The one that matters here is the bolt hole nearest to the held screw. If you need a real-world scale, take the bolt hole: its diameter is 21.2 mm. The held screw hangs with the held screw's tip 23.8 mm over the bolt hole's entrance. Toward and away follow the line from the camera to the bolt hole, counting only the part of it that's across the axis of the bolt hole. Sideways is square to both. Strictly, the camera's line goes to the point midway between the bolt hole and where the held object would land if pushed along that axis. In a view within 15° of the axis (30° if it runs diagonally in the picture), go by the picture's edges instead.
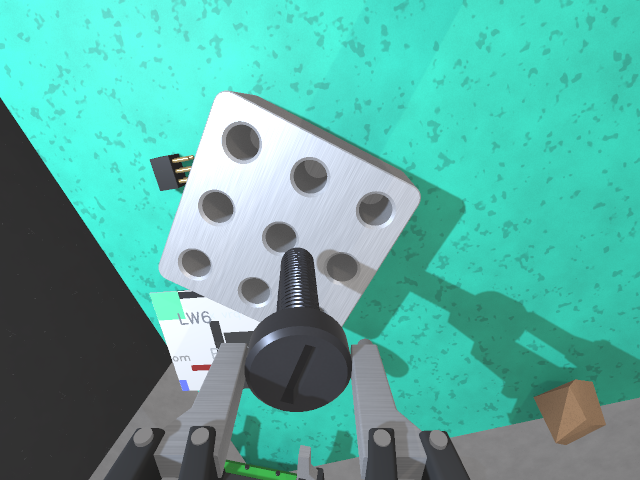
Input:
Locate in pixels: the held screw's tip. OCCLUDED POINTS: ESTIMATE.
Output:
[297, 261]

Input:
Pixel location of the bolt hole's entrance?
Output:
[280, 239]

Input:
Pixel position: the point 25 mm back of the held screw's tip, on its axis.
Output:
[297, 281]

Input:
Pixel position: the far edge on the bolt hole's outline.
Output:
[274, 252]

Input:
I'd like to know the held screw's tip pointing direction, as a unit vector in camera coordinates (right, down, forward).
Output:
[-0.07, -0.36, 0.93]

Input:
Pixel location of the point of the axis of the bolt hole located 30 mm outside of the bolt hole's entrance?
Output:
[270, 257]

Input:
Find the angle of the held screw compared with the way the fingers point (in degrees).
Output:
7°

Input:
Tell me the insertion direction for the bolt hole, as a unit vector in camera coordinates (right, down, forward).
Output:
[0.08, -0.36, 0.93]

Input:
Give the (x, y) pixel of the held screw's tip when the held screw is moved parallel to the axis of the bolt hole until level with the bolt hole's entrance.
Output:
[302, 247]
